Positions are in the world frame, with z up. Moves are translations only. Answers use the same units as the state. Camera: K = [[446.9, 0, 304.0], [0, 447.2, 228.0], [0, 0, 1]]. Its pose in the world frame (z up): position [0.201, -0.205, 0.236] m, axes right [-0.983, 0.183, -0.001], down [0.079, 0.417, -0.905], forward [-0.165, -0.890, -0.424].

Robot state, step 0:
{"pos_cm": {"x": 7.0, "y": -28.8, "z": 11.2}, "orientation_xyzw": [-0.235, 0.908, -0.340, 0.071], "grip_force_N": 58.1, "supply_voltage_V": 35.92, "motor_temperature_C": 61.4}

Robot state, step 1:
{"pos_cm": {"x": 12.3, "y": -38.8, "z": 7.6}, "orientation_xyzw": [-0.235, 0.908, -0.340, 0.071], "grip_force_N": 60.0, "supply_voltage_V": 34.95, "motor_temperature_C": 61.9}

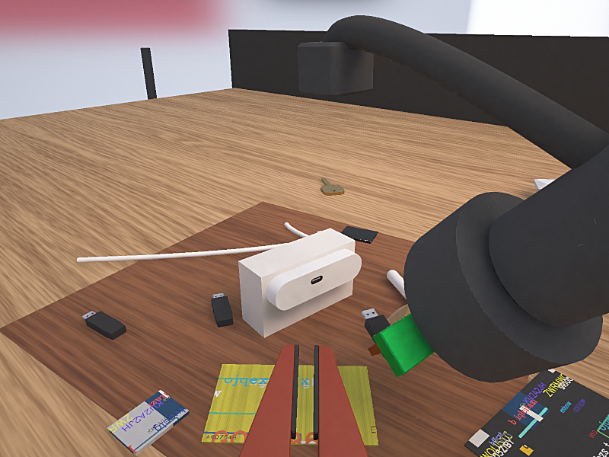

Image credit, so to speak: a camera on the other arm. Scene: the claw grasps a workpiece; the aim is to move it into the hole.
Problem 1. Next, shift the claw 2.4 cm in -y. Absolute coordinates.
{"x": 12.3, "y": -41.2, "z": 7.6}
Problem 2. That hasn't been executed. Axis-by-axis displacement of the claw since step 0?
{"x": 5.3, "y": -10.0, "z": -3.6}
